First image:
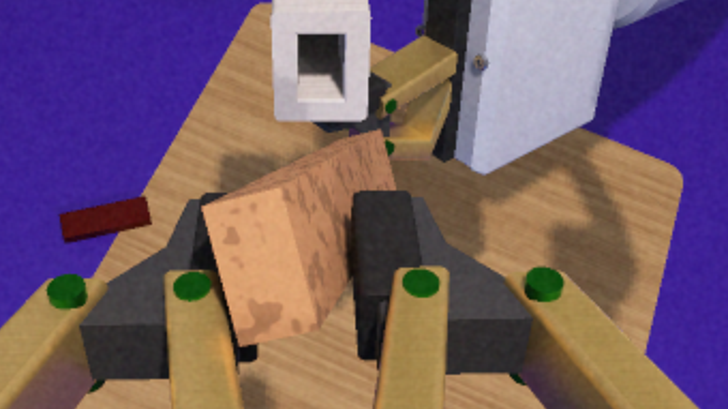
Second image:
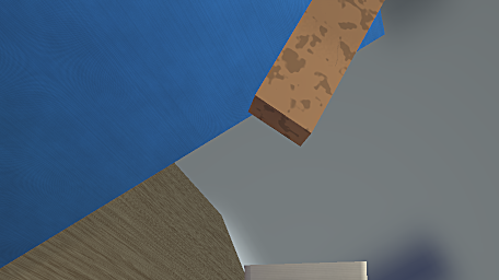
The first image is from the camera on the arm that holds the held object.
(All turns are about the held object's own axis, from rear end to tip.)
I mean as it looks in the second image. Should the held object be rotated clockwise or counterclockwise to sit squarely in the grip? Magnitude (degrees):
14.4° counterclockwise
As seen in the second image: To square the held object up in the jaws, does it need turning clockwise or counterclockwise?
counterclockwise
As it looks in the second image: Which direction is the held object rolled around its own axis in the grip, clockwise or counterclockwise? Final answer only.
clockwise
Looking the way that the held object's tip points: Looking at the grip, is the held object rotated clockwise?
no
